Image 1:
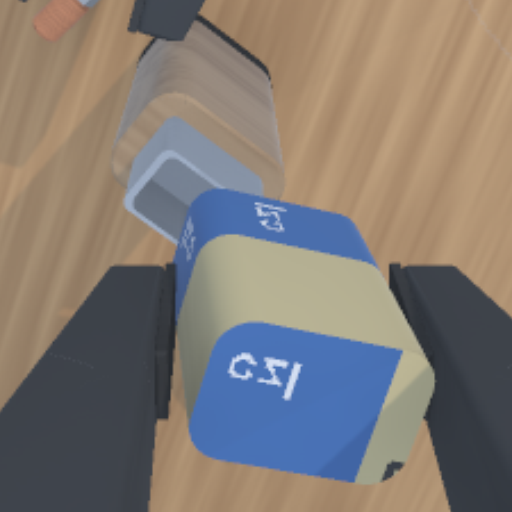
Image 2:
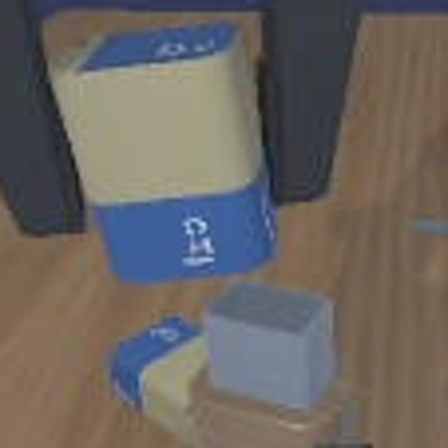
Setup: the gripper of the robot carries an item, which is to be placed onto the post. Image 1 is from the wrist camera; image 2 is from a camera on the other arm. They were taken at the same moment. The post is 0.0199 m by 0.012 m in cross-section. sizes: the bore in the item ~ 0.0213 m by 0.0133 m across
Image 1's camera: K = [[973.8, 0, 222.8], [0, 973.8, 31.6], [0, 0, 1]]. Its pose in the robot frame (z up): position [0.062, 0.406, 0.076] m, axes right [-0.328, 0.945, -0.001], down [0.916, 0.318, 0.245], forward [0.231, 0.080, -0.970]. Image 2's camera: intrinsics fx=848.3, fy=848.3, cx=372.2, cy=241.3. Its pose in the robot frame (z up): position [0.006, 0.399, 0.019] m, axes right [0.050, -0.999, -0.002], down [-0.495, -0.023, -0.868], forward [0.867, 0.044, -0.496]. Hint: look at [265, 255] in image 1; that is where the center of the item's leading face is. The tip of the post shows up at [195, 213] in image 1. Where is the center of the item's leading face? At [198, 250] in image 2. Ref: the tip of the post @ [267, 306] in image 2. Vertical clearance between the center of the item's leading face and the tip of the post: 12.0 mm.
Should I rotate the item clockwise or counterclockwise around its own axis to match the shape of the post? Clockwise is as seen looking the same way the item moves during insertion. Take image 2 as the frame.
clockwise
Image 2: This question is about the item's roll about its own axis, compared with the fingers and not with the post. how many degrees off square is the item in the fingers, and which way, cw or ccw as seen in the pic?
16° cw
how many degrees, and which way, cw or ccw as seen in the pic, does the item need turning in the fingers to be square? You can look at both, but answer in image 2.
16° ccw
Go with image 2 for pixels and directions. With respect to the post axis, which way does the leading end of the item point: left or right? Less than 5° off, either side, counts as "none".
right
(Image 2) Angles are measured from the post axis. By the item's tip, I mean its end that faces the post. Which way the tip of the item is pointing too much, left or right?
It points too much to the right.
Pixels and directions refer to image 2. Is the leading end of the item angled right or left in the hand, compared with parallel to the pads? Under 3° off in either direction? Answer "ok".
right
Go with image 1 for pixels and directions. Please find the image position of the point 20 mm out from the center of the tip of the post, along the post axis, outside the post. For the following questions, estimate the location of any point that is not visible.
[190, 277]
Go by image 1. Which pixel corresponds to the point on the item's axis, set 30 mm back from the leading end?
[306, 386]
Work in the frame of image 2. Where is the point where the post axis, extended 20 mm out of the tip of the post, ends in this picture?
[259, 199]
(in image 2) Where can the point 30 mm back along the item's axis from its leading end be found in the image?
[151, 70]
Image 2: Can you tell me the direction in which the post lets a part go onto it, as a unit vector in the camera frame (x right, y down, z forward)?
[0.00, 0.87, 0.50]
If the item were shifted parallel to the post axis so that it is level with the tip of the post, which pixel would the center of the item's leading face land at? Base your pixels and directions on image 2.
[205, 313]
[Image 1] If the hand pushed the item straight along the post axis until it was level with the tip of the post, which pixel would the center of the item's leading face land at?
[262, 218]
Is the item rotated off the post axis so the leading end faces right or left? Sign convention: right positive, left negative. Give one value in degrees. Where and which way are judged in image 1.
-6
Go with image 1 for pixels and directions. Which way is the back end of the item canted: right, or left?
It's canted right.
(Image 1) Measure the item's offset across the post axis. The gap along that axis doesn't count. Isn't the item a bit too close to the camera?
No
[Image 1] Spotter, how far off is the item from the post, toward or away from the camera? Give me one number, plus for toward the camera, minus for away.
-1.0 mm
